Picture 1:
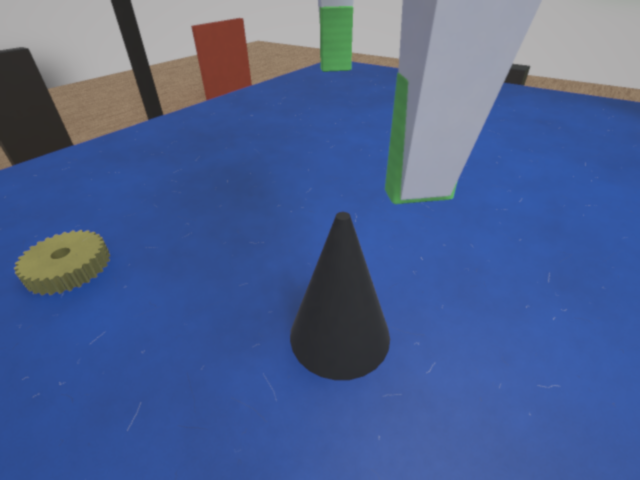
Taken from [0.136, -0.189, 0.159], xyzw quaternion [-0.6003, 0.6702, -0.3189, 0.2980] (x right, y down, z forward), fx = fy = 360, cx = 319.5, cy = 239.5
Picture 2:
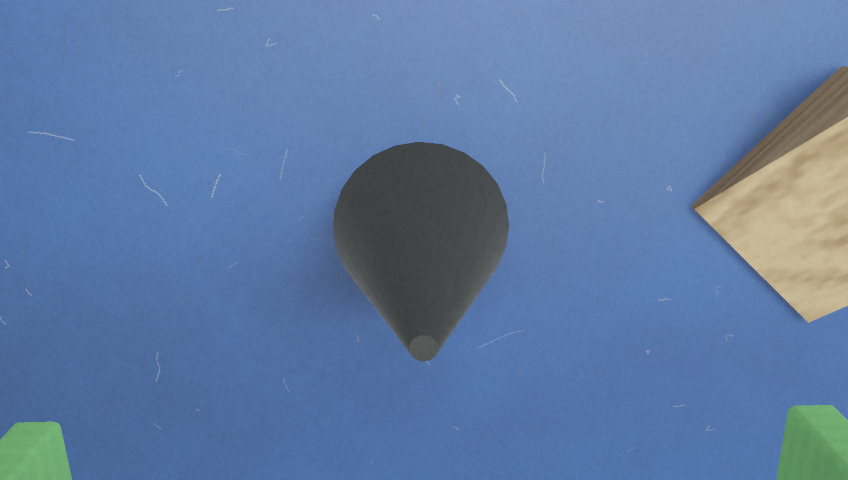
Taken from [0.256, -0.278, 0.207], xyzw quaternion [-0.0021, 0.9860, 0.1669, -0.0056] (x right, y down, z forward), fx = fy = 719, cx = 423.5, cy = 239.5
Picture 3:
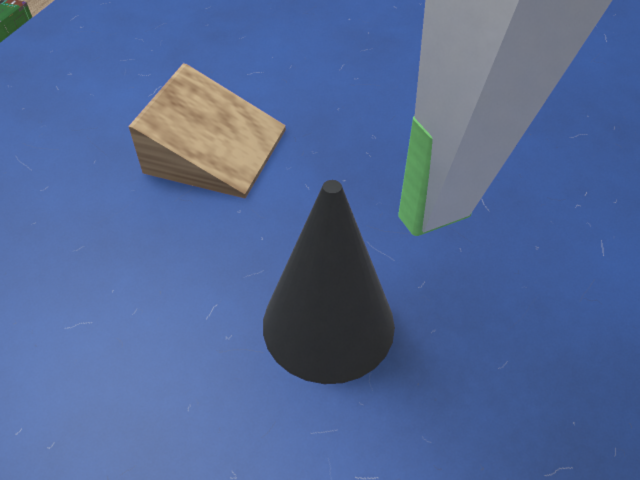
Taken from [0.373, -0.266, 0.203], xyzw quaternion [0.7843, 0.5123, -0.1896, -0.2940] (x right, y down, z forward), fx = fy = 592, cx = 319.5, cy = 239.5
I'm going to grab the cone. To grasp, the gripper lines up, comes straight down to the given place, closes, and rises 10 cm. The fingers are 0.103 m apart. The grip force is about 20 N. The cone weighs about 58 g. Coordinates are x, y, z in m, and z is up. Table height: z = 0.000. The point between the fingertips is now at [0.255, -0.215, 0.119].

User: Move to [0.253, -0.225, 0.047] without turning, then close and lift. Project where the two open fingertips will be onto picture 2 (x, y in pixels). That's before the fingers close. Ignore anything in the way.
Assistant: [210, 231] and [648, 222]

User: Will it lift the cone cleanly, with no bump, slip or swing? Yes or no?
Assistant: No

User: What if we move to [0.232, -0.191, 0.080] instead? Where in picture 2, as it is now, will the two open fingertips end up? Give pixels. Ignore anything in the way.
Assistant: [285, 439] and [781, 428]

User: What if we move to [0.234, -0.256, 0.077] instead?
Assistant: [255, 124] and [825, 113]
